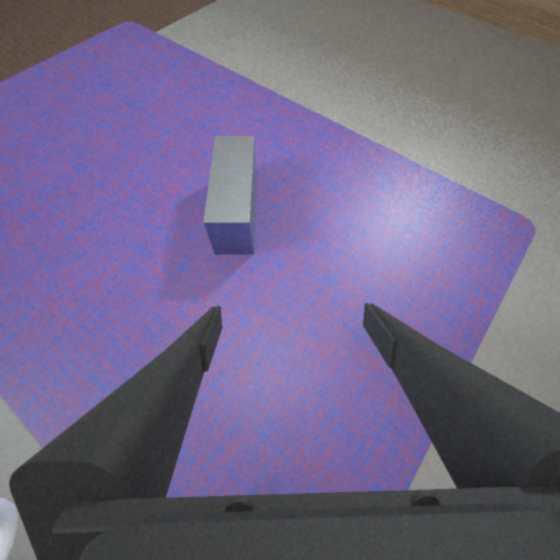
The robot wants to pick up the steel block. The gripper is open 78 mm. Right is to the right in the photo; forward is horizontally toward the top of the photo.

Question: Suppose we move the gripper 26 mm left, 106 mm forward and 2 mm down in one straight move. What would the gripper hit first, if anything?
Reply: Nothing

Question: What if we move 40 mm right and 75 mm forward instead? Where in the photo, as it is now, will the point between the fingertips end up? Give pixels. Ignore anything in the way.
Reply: (350, 209)

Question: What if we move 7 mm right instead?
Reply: (305, 315)

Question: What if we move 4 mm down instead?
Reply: (292, 317)

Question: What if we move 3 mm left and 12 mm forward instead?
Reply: (287, 296)

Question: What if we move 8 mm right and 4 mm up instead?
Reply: (307, 313)

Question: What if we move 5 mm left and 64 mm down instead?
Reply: (281, 345)

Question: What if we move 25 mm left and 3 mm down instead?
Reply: (248, 317)

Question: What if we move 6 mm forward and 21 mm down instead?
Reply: (291, 317)
